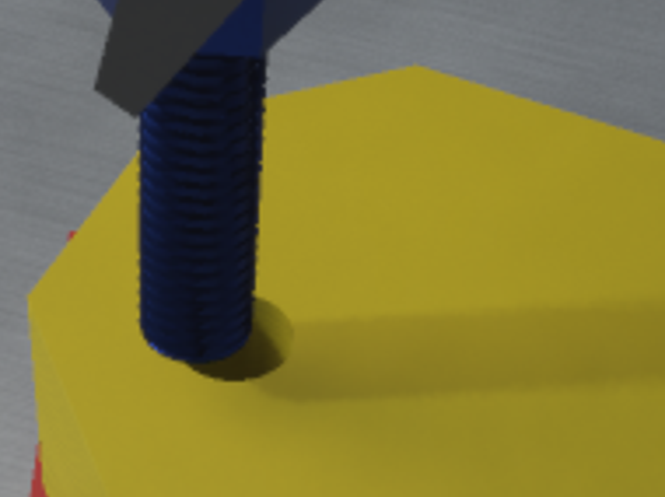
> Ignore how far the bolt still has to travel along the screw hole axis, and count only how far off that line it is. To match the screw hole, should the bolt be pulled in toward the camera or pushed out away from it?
Pushed out

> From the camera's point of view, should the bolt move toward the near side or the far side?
Toward the far side.

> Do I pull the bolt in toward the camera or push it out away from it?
Push it out away from the camera, 4.4 mm.

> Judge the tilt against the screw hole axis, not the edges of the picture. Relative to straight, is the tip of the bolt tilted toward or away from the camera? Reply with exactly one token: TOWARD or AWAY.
TOWARD

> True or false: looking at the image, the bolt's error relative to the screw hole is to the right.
False
